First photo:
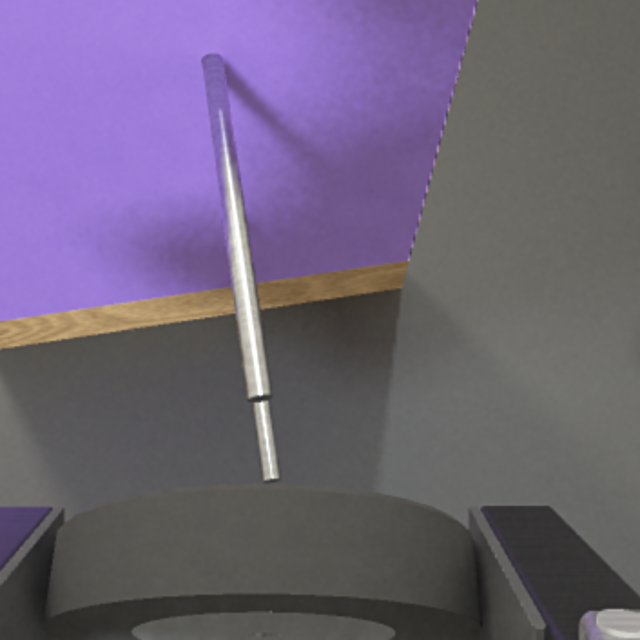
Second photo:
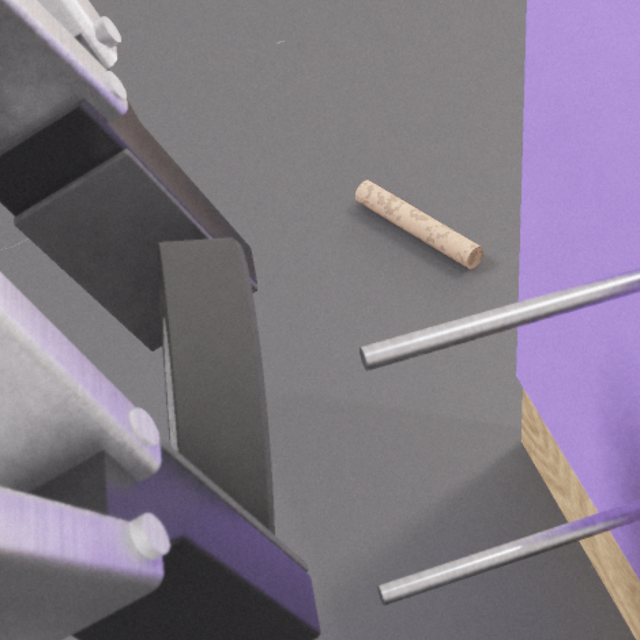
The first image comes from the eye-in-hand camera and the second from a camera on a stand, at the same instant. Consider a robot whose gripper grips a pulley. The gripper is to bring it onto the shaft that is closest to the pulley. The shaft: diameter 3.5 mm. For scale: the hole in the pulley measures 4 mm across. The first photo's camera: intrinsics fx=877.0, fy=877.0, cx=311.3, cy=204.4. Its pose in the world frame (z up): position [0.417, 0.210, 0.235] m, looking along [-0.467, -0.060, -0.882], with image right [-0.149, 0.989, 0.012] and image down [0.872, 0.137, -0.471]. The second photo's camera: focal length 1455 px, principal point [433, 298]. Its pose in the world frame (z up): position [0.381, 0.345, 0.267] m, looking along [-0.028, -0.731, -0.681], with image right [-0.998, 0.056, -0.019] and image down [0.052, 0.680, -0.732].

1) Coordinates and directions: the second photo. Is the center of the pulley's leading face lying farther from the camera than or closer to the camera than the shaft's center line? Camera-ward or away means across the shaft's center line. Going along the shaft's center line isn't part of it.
farther

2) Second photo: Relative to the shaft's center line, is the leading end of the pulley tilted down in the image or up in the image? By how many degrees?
down, 11°

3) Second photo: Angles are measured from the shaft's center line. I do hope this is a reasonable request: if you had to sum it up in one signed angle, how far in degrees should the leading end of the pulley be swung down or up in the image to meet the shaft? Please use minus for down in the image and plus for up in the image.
+11°

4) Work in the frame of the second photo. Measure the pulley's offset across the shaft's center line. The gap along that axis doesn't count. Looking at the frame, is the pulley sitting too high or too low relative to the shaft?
Too low

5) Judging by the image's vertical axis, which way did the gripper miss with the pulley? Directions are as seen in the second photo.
Down

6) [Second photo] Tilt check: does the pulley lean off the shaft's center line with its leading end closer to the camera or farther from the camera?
closer

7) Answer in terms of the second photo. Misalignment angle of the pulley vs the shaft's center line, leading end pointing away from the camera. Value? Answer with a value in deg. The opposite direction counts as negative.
-2
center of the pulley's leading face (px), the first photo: [266, 542]
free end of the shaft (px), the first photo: [260, 398]
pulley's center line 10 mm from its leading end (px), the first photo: [264, 624]
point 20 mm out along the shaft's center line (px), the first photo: [282, 556]
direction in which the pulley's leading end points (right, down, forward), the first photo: [0.00, -0.83, 0.56]
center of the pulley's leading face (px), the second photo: [252, 425]
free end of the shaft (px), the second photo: [363, 359]
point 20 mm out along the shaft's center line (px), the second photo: [227, 398]
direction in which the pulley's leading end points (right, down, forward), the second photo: [0.98, -0.08, 0.21]
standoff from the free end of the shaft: 16.9 mm
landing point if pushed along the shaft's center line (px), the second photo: [362, 393]
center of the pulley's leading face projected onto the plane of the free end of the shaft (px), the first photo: [249, 417]

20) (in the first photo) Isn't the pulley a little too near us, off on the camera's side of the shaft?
No

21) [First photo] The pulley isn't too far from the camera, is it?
Yes, it is.
